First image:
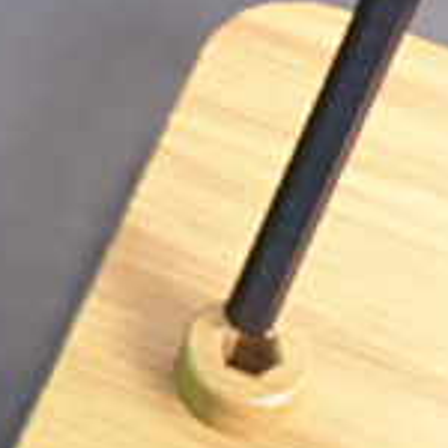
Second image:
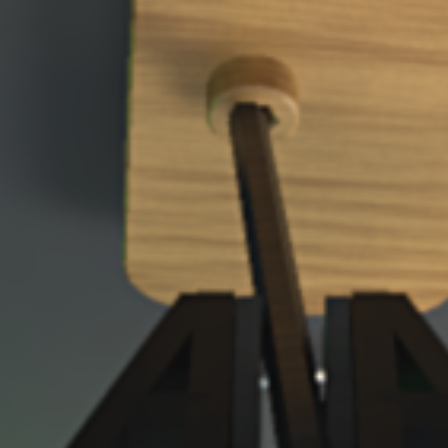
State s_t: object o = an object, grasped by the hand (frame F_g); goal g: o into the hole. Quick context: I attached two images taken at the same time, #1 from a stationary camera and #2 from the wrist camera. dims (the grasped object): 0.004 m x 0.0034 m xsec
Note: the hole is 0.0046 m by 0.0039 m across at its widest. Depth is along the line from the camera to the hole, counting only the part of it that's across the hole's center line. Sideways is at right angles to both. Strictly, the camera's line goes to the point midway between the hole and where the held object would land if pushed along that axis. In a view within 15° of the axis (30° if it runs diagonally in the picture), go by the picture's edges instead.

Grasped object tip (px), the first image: (246, 323)
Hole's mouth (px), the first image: (248, 347)
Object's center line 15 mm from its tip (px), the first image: (316, 165)
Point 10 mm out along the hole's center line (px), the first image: (275, 272)
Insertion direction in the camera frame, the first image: [-0.04, 0.63, 0.78]
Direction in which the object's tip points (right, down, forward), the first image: [-0.23, 0.81, 0.53]
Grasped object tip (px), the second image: (246, 115)
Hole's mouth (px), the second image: (252, 120)
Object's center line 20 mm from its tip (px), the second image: (264, 218)
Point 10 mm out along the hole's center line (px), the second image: (253, 195)
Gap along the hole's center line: 0.7 mm
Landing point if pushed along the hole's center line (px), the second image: (246, 110)
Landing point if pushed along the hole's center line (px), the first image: (244, 328)
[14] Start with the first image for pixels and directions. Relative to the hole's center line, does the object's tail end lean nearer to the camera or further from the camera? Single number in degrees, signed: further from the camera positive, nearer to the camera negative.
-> 20
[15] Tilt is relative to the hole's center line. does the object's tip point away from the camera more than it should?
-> no
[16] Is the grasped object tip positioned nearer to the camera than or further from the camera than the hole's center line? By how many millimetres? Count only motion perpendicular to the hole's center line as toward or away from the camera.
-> 1.5 mm further
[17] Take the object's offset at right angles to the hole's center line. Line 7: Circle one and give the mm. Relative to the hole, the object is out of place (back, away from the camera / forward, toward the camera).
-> Back, away from the camera, 1.5 mm
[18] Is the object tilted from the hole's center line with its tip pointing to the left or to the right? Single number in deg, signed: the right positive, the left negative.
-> -4
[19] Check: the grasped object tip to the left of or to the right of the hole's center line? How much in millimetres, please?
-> 0.8 mm left
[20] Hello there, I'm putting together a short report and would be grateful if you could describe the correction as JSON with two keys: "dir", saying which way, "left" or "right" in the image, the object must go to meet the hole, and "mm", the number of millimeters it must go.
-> {"dir": "right", "mm": 0.8}
